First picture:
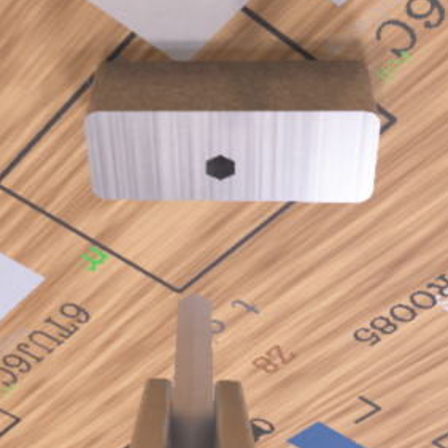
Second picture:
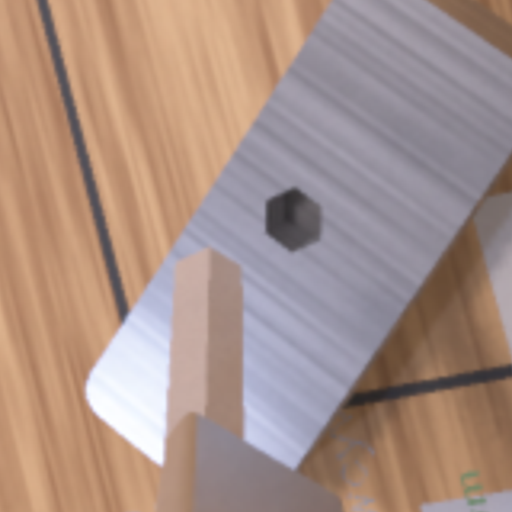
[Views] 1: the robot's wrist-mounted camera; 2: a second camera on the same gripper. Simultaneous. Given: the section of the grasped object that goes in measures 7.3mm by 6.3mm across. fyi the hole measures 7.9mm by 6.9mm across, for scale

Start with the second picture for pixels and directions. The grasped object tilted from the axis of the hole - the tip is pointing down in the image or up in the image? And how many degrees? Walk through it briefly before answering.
Tip at [207, 279]
20 mm back along its center line: [204, 390]
If it were straight, that would be at [135, 332]
The difference has a component of 55.4 px down in the image
At about 11.84 px/mm, that's 55.4 / 11.84 = 4.7 mm
Its back end leans asin(4.7 / 20) = 14° that way, so its tip points up in the image
=> Up, 14°

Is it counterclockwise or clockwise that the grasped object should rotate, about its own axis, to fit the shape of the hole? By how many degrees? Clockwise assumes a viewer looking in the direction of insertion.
Counterclockwise, 2°

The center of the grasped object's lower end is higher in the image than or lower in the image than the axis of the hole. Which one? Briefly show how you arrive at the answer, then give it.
Tip at [207, 279], hole at [293, 219]
Gap along the axis ≈ 43.4 mm
Pushed straight in, it lands at [321, 197]
Its miss has a component of 24.7 px up in the image
Scale that way ≈ 8.47 px/mm
Offset = 24.7 / 8.47 = 2.9 mm
=> Higher

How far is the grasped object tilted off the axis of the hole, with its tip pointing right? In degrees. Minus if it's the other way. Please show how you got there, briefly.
Tip at [207, 279]
20 mm back along its center line: [204, 390]
If it were straight, that would be at [135, 332]
The difference has a component of 64.7 px right
At about 11.23 px/mm, that's 64.7 / 11.23 = 5.8 mm
Its back end leans asin(5.8 / 20) = 17° that way, so its tip points left
=> -17
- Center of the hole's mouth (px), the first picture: [220, 167]
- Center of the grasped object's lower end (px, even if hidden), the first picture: [194, 308]
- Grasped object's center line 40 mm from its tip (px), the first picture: [192, 435]
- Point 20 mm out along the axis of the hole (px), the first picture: [218, 228]
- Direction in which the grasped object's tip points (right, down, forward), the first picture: [0.05, -0.25, 0.97]
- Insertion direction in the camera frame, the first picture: [0.08, -0.59, 0.80]
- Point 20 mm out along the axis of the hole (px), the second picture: [244, 255]
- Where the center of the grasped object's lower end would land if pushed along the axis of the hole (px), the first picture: [201, 163]
